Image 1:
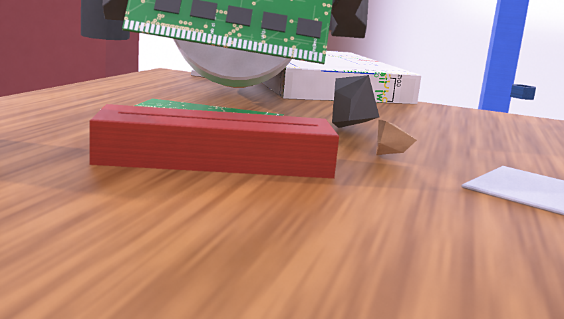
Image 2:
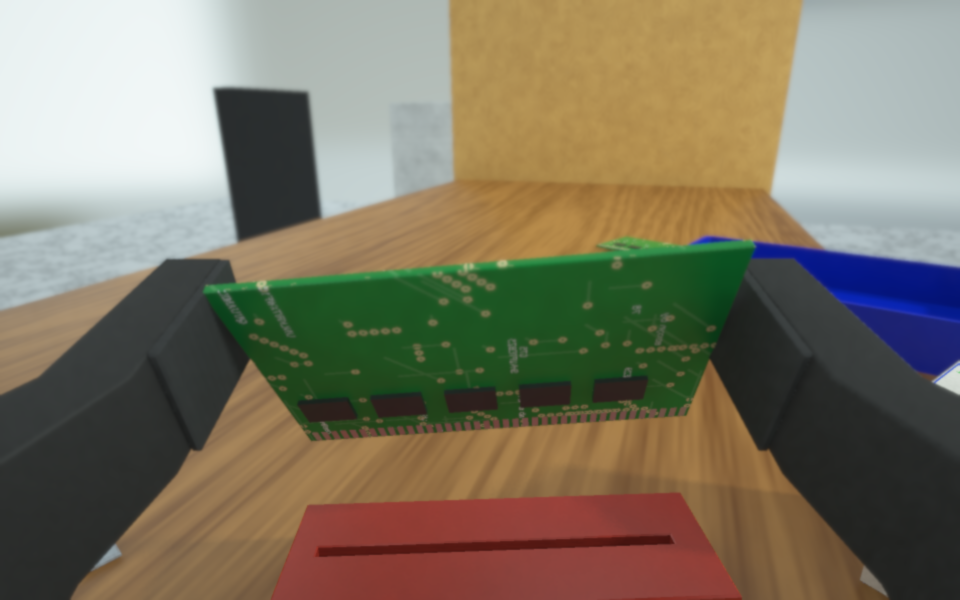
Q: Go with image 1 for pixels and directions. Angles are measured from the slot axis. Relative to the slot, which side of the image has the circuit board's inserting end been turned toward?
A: Left
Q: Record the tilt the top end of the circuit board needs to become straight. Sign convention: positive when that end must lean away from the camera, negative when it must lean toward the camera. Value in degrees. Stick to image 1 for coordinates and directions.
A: -30°
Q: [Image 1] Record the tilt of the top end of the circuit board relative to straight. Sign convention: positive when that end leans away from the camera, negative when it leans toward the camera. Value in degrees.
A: 30°
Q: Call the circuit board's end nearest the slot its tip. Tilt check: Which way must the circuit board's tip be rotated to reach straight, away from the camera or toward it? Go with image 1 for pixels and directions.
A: The tip must be rotated 30° away from the camera.
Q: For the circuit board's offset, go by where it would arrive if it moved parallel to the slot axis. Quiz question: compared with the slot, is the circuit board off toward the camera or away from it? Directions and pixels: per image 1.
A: Toward it
